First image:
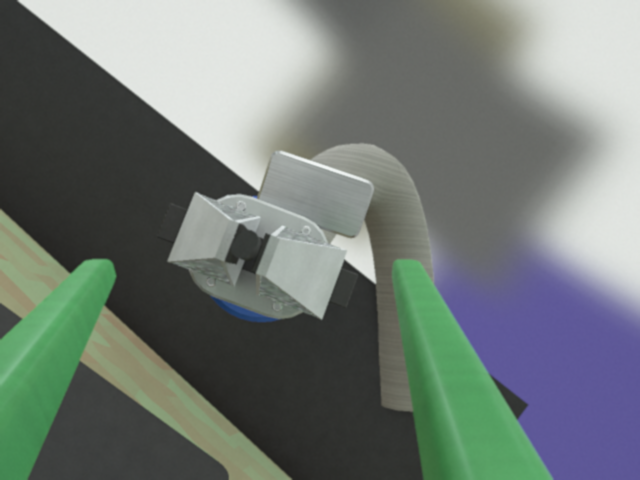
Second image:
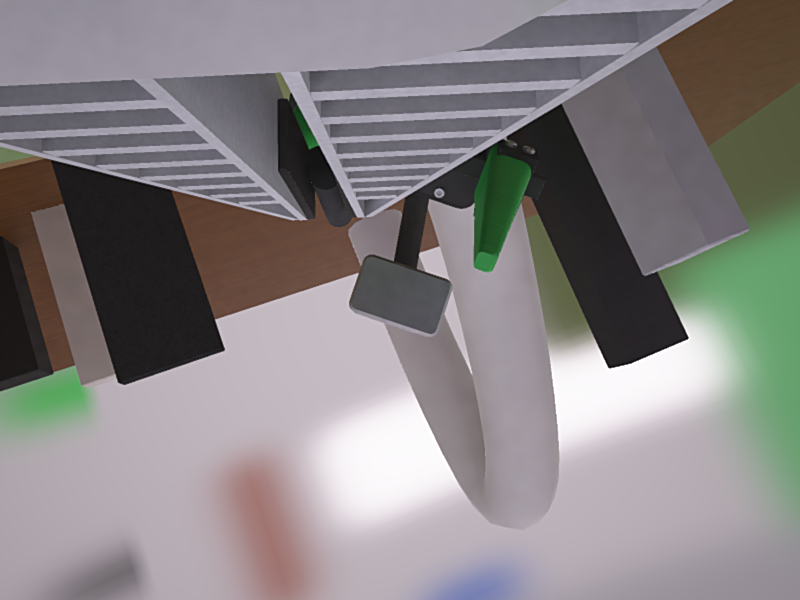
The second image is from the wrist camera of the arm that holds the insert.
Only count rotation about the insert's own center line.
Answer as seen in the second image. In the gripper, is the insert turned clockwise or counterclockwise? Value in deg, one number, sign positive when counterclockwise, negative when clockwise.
19

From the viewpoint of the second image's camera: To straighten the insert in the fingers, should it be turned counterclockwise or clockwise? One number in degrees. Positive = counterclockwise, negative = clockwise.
-19

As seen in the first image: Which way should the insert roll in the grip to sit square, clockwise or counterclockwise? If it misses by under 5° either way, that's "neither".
Counterclockwise
